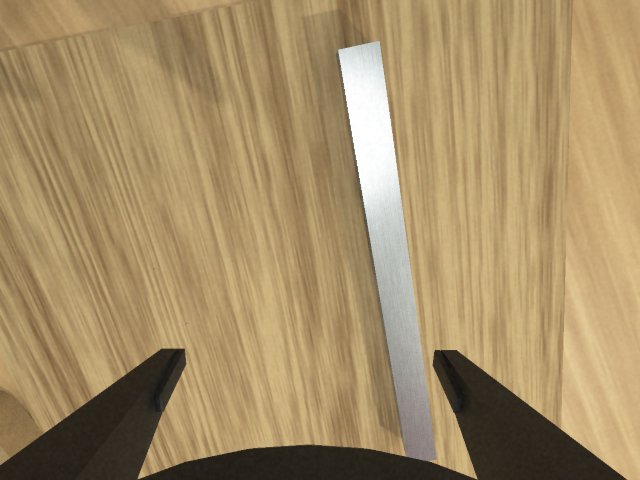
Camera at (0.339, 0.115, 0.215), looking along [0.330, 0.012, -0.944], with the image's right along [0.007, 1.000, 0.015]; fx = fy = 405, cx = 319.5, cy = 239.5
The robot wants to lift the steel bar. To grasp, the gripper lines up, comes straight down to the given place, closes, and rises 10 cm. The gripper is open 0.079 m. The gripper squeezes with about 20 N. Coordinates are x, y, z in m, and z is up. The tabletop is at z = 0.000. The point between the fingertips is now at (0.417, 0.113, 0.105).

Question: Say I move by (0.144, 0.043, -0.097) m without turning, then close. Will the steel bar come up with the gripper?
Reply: No

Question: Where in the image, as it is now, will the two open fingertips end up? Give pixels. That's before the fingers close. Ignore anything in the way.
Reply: (319, 451) and (438, 452)

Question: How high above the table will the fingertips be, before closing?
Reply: 0.008 m
